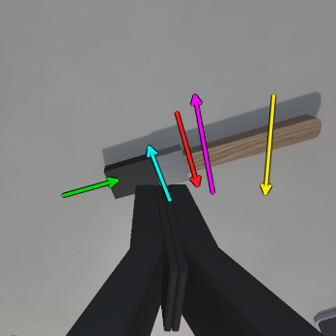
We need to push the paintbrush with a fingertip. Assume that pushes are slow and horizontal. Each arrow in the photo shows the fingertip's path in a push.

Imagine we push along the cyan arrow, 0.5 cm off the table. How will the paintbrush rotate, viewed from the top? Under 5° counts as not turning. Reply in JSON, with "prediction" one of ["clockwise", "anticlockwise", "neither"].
{"prediction": "clockwise"}

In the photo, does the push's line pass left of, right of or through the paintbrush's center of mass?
Left of it

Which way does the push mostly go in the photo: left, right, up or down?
up
